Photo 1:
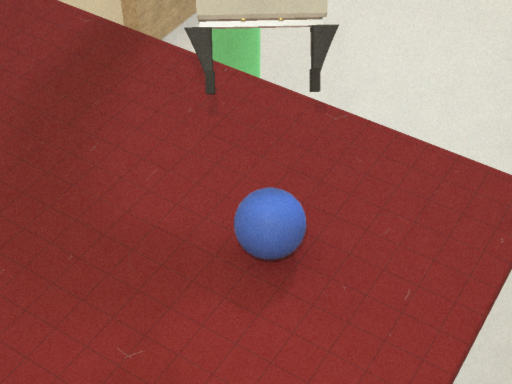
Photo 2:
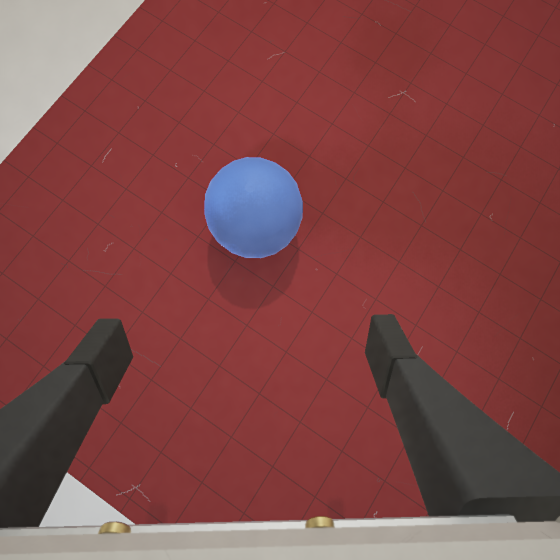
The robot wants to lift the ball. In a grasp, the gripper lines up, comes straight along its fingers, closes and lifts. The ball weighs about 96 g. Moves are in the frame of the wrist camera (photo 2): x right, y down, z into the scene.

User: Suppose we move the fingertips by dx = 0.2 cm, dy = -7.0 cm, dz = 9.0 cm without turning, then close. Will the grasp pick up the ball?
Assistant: Yes

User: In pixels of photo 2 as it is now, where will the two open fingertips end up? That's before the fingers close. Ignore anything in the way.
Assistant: [197, 207] and [332, 206]
